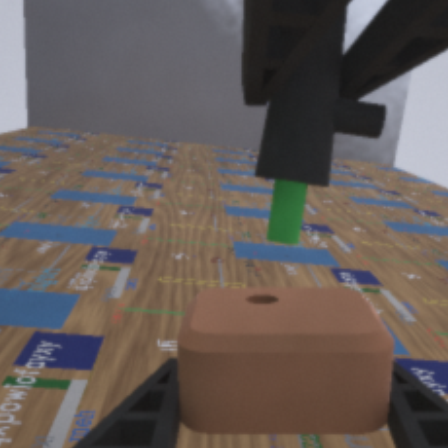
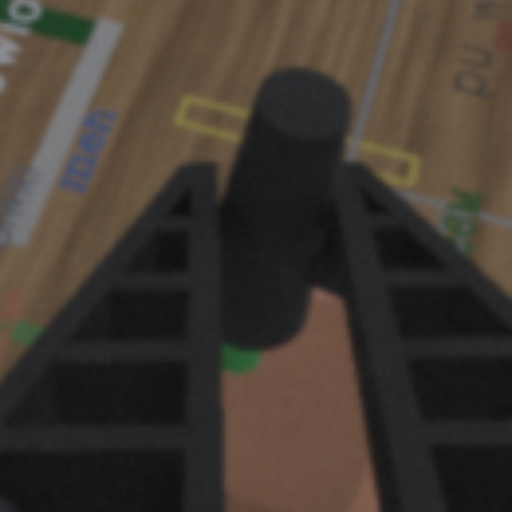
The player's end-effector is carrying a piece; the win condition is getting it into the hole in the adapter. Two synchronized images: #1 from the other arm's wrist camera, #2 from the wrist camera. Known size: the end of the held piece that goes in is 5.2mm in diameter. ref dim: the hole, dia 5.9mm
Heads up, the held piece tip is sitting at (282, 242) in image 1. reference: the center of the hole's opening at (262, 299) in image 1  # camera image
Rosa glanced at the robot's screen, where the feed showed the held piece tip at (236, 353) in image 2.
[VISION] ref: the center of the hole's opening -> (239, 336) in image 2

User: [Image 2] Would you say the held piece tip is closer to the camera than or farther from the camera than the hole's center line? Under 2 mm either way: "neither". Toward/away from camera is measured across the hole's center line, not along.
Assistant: Closer

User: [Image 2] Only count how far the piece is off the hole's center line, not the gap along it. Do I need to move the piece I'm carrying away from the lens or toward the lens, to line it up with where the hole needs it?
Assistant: I need to move it away from the lens.

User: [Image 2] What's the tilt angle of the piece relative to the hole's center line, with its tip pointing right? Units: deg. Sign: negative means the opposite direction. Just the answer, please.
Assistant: -10

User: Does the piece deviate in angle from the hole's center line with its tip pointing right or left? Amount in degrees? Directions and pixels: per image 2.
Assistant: 10° left

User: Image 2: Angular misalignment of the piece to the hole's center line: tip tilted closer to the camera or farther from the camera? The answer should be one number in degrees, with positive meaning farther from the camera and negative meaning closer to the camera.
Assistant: -3

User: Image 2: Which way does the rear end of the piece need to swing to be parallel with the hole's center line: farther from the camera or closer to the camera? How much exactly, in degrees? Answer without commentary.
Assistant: 3° closer
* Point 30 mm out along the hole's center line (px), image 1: (263, 118)
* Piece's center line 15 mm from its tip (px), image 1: (297, 142)
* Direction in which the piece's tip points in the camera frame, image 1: [-0.14, 0.95, 0.27]
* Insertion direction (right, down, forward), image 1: [0.00, 0.93, 0.38]
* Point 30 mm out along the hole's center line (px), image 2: (234, 175)
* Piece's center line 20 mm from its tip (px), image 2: (268, 233)
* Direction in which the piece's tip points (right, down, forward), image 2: [-0.15, 0.65, 0.75]
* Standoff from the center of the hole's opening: 0.0119 m
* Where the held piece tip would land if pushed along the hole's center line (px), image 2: (238, 407)
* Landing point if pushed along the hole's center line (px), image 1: (280, 314)

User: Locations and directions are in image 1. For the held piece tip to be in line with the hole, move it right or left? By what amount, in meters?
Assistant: 0.0033 m left

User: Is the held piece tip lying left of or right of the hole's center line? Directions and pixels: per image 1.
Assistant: Right
